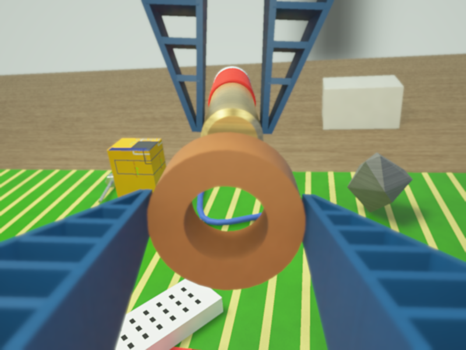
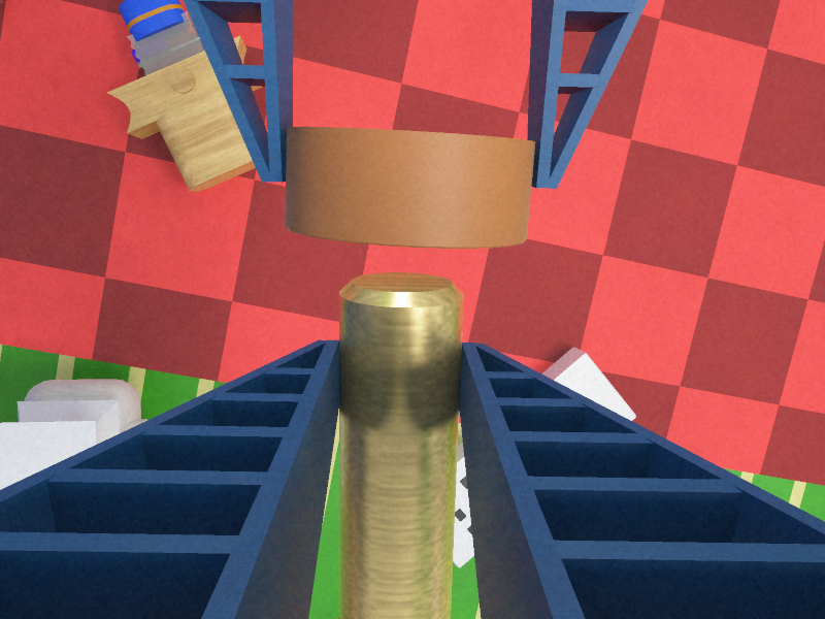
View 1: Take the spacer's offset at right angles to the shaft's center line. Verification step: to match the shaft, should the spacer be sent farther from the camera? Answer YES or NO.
NO
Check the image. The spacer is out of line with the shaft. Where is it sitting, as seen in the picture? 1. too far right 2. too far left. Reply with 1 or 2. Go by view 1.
2
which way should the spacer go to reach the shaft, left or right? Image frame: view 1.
right
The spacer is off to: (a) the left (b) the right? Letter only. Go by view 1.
a
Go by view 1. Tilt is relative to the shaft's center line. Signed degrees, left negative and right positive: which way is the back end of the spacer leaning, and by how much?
-1.9°
